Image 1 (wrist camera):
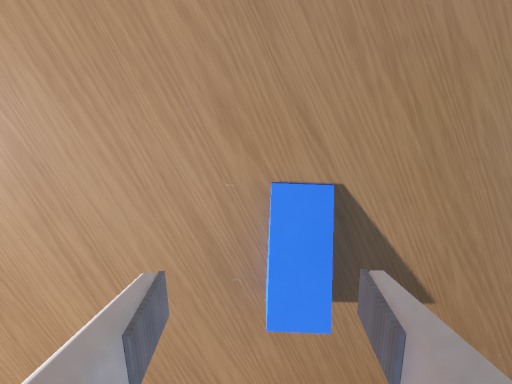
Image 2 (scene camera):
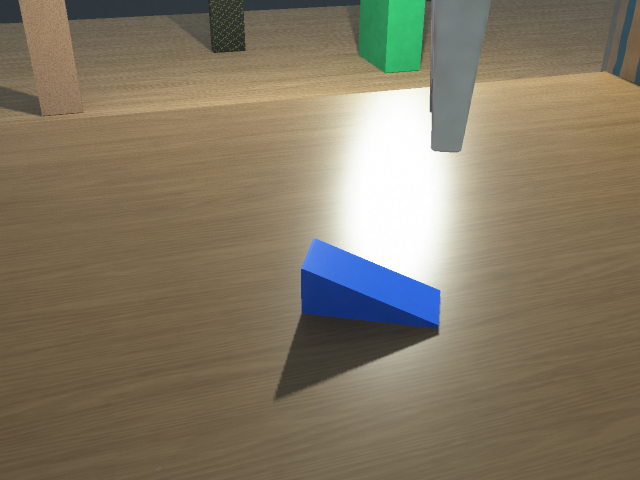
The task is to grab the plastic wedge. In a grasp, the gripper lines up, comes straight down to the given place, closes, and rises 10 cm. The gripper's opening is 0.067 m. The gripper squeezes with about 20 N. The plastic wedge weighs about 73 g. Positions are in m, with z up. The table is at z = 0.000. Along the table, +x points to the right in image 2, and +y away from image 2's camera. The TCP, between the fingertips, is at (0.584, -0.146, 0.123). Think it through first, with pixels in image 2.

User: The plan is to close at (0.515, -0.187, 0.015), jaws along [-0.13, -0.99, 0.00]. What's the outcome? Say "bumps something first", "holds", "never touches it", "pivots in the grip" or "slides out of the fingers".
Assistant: Open fingertips: (330, 331) and (341, 275)
Their height above the table: 0.015 m
Way in: a finger hits the plastic wedge at (330, 253).
Answer: bumps something first
